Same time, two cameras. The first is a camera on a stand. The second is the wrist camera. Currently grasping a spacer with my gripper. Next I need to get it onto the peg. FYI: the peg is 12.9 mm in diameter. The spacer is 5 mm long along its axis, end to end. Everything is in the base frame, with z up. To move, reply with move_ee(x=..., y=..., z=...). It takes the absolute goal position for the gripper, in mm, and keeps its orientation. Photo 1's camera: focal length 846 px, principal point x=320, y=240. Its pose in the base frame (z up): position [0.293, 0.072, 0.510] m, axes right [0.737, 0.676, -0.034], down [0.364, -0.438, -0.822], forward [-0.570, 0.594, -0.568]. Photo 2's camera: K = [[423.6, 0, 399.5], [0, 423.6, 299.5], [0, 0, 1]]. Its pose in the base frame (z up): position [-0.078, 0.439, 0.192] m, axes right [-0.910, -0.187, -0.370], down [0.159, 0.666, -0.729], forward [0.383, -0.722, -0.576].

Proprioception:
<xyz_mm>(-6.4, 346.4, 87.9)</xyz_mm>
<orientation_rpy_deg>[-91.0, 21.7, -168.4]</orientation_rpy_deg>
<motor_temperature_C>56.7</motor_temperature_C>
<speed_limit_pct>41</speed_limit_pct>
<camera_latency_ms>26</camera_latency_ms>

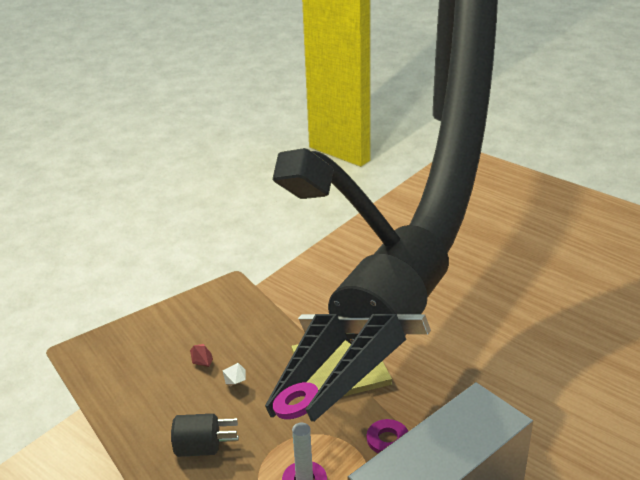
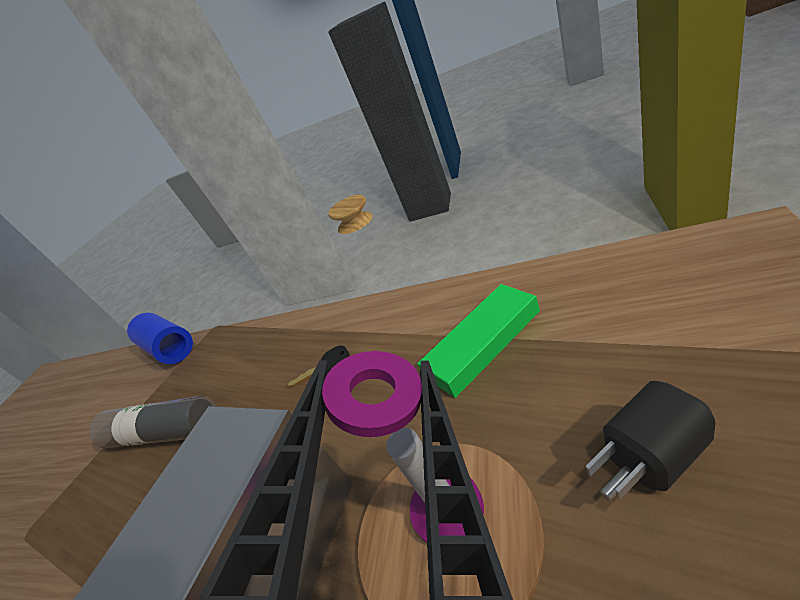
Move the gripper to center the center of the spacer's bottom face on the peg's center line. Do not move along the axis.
move_ee(x=-6.8, y=348.2, z=87.9)
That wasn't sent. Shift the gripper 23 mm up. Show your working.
Now at (-6.4, 346.4, 87.9)
Move by (0.0, 0.0, 23.0)
x: -6.4 + 0.0 = -6.4
y: 346.4 + 0.0 = 346.4
z: 87.9 + 23.0 = 110.9
=> move_ee(x=-6.4, y=346.4, z=110.9)
